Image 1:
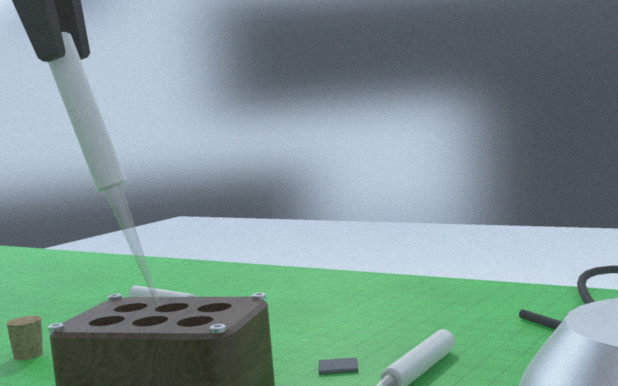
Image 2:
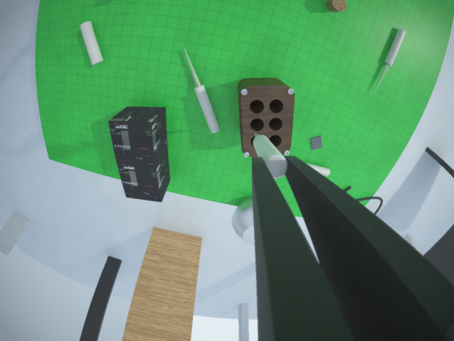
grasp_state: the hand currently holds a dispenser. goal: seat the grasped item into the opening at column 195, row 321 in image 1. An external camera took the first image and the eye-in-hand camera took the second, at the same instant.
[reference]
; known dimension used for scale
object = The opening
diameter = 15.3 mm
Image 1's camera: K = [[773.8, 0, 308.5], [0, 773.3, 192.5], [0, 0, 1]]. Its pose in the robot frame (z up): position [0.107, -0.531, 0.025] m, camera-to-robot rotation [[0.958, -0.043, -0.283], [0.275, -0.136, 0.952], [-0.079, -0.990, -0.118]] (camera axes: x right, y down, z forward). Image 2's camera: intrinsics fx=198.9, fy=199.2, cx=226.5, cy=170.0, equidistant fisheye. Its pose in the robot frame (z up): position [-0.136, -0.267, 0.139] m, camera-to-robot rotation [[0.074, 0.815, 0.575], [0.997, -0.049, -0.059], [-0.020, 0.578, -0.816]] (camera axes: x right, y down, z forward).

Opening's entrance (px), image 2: [257, 141]
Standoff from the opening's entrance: 8 mm
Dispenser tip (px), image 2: [254, 133]
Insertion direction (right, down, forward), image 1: [0.08, 0.99, 0.12]
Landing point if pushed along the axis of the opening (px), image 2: [254, 130]
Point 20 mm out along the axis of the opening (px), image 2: [259, 150]
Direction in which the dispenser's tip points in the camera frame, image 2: [0.05, -0.32, 0.95]
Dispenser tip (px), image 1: [158, 305]

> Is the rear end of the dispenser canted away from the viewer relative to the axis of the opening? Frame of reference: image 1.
Yes

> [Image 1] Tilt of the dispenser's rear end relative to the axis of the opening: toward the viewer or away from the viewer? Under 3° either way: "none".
Away
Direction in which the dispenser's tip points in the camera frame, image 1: [0.35, 0.94, 0.04]
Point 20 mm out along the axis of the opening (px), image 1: [190, 274]
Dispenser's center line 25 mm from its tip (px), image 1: [136, 249]
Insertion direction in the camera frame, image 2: [0.02, -0.58, 0.82]

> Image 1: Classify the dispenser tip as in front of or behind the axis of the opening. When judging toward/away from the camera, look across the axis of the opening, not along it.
Behind

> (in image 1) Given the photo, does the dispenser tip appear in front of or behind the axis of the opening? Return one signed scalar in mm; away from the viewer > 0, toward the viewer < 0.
4

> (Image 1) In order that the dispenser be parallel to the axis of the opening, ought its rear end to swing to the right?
Yes

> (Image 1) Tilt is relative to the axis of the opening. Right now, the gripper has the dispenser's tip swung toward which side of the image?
Right
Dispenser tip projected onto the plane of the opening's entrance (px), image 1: [160, 323]

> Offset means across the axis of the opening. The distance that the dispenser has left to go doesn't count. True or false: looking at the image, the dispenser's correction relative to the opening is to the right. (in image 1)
True

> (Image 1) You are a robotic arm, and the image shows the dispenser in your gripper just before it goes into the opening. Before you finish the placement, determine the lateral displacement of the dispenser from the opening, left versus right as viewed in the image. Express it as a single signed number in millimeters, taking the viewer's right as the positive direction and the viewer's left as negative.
-14 mm

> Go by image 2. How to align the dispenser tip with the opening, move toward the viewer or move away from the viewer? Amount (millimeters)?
15 mm away

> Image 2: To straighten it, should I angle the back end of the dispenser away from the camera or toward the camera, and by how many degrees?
Away from the camera, 16.2 degrees

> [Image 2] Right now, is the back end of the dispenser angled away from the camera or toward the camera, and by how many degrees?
Toward the camera, 16.2 degrees
